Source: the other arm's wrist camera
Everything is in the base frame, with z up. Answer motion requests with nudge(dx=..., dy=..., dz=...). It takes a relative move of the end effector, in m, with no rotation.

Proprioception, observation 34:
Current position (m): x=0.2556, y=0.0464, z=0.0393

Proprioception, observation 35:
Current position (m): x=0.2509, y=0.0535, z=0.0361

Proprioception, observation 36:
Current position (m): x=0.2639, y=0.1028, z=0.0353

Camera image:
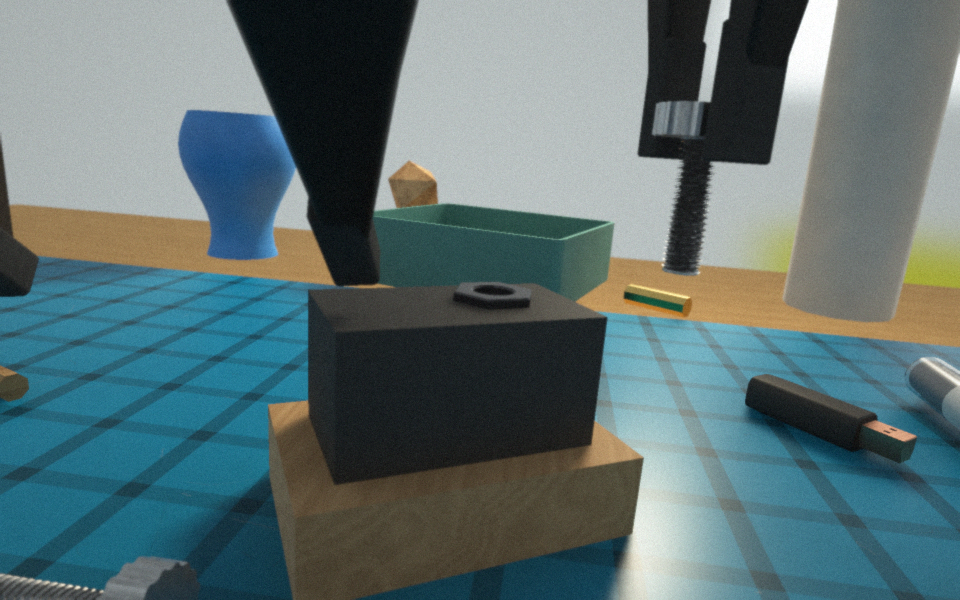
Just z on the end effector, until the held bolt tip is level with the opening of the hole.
nudge(dx=0.0000, dy=0.0000, dz=-0.0078)

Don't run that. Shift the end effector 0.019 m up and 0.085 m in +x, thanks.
nudge(dx=0.0850, dy=0.0000, dz=0.0190)
